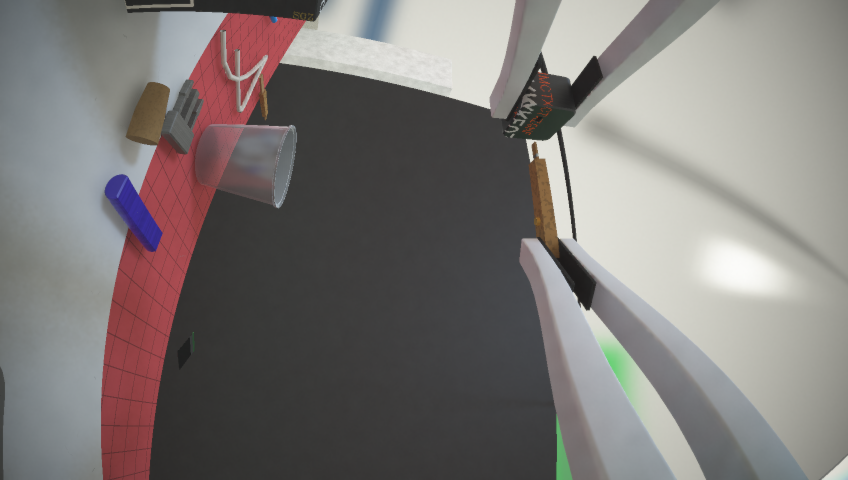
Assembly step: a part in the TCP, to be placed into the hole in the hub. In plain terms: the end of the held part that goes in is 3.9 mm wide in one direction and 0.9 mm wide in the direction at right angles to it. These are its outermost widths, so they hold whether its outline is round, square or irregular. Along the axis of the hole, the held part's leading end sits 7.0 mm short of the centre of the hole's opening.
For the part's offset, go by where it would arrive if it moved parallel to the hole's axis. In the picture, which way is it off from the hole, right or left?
left
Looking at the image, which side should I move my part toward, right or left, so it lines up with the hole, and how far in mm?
Right, 3.2 mm
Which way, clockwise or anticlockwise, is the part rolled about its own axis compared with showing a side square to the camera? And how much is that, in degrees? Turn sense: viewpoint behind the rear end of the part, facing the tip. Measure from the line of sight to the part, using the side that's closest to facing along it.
Hard to tell from this view: somewhere between 51.0° clockwise and 0.0°. A closer look or another angle would help.
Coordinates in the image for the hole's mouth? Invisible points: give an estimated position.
(538, 119)
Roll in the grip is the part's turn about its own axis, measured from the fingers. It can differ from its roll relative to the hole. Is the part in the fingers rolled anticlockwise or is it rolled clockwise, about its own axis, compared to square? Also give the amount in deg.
Can't tell exactly from this view: probably between 18.0° clockwise and 33.0° anticlockwise. A closer look or another angle would help.
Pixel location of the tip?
(533, 143)
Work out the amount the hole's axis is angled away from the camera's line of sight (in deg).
63.2°
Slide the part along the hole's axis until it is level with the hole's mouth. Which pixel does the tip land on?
(532, 128)
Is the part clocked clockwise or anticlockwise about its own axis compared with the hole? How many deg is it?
Hard to tell from this view: somewhere between 37.0° clockwise and 14.0° anticlockwise. I'd look again from closer, or from another side.
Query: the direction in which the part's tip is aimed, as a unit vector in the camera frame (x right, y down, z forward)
[-0.07, -0.99, 0.14]
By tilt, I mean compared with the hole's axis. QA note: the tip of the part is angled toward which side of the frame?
Left
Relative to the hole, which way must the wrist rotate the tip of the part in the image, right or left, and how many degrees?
Right, 3.4 degrees
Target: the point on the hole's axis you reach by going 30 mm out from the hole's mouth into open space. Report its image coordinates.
(545, 189)
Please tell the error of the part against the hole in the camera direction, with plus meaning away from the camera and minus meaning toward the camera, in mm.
+8.4 mm
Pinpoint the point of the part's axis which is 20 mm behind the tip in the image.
(540, 188)
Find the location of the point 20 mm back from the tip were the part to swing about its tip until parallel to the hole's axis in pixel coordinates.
(537, 188)
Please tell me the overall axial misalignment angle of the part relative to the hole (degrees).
3.7°
